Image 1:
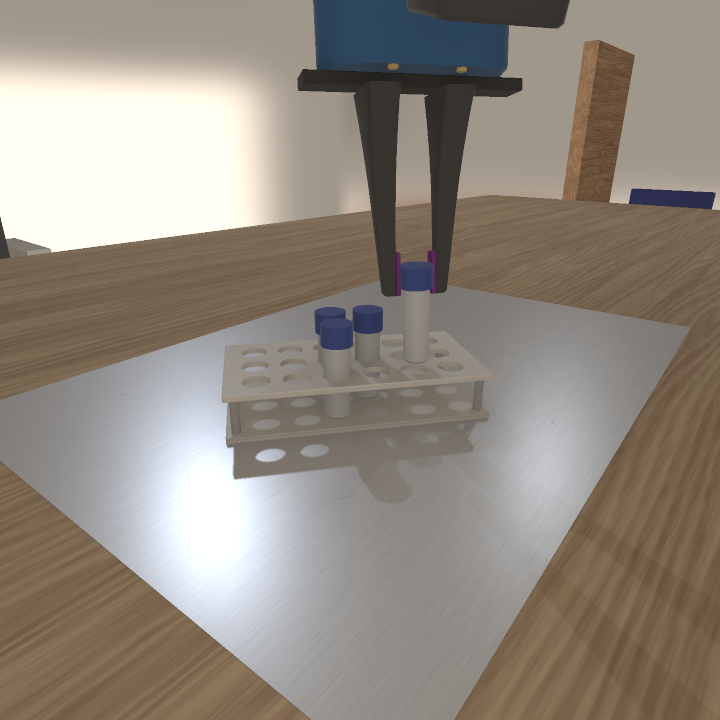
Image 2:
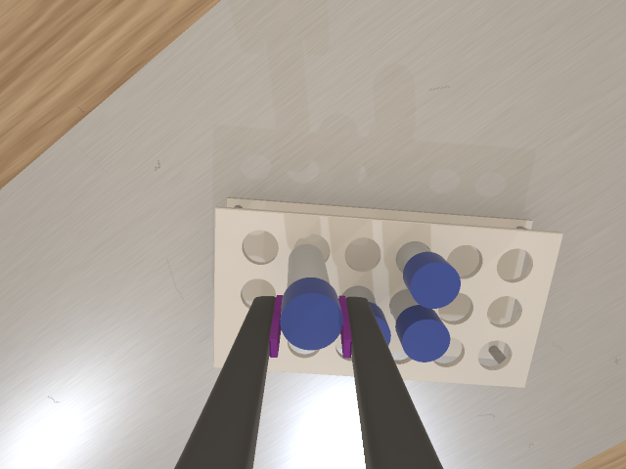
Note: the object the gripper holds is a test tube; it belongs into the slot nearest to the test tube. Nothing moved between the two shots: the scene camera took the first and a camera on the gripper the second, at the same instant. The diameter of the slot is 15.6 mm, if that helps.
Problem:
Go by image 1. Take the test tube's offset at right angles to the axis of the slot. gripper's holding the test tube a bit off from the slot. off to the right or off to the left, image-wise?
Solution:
to the right
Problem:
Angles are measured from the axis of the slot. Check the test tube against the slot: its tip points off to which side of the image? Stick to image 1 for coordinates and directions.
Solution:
Right
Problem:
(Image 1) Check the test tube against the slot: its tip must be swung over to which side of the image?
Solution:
Left
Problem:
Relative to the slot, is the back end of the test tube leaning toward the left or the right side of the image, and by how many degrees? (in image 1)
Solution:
Toward the left side, 2 degrees
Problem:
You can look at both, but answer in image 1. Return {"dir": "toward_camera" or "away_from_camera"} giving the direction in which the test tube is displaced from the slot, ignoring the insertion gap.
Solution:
{"dir": "away_from_camera"}
